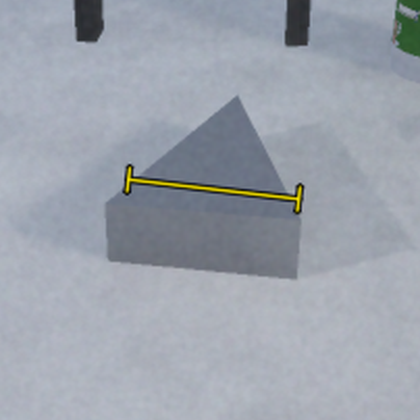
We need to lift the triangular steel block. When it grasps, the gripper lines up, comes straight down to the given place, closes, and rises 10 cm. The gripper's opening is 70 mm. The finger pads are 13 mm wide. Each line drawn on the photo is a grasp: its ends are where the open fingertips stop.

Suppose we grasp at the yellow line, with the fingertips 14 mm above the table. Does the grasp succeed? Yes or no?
Yes
